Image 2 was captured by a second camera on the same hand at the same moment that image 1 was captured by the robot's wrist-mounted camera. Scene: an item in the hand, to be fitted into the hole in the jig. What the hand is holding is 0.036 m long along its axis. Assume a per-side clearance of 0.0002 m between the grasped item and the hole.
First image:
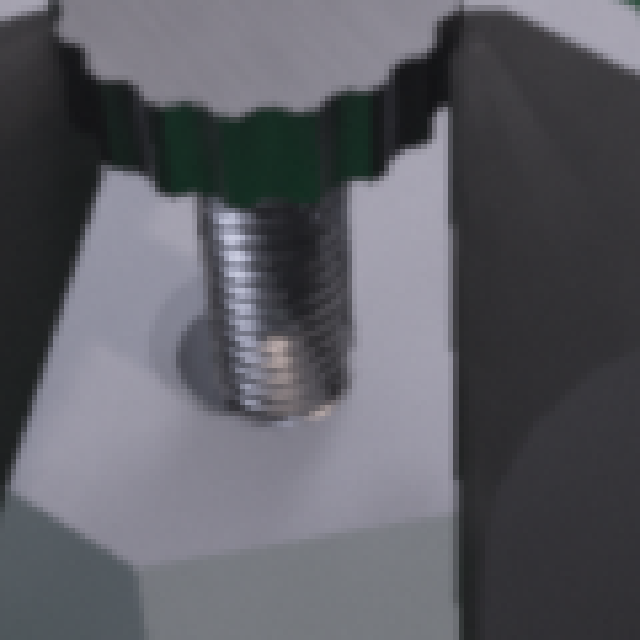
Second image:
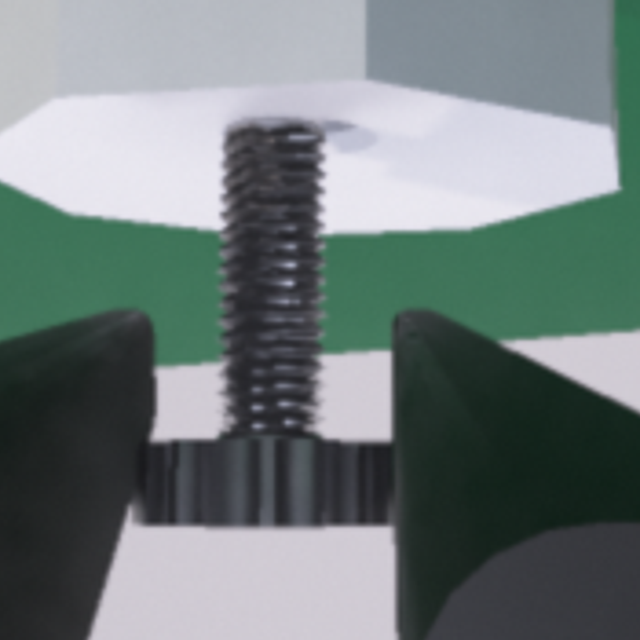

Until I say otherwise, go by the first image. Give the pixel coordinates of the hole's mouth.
(249, 336)
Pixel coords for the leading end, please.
(284, 374)
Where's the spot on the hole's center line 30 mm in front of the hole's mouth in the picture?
(221, 10)
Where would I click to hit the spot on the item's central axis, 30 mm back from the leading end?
(262, 47)
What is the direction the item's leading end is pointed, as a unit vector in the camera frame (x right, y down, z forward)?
[0.00, 0.78, 0.62]
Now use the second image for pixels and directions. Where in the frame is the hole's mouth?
(305, 138)
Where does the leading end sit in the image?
(274, 130)
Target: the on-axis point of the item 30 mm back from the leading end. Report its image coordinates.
(270, 458)
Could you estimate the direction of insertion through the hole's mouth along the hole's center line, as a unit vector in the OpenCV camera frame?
[0.00, -0.99, 0.16]
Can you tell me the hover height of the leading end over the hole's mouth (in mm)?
0 mm
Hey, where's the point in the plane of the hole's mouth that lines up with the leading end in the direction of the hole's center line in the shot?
(274, 128)
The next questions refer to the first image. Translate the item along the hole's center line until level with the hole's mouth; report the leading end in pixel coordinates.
(284, 375)
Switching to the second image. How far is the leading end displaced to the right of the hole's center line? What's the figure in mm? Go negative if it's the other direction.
-3
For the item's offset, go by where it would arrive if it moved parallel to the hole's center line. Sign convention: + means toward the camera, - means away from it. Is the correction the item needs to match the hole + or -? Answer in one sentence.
The correction is -.
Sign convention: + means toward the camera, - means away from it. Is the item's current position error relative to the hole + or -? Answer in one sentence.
The error is +.
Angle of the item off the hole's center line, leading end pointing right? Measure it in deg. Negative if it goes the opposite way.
0
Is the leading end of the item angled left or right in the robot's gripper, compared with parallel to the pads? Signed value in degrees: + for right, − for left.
0
